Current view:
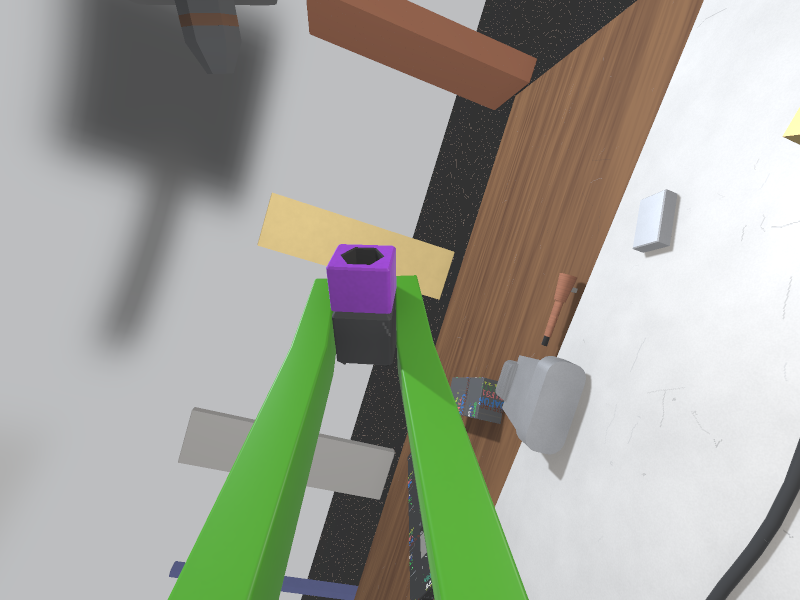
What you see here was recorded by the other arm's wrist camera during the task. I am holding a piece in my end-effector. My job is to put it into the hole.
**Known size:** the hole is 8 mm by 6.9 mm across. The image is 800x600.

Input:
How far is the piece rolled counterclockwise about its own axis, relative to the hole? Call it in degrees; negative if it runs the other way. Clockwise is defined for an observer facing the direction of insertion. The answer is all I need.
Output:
22

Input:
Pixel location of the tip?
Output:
(220, 73)

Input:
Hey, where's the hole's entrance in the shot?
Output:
(362, 255)

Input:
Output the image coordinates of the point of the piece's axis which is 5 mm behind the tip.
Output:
(211, 31)

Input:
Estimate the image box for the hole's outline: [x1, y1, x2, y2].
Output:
[342, 247, 382, 264]

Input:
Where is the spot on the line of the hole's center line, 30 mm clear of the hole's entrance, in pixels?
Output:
(350, 78)

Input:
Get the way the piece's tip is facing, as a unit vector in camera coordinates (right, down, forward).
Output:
[0.02, 0.86, 0.52]

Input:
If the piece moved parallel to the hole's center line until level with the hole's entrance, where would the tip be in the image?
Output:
(261, 267)
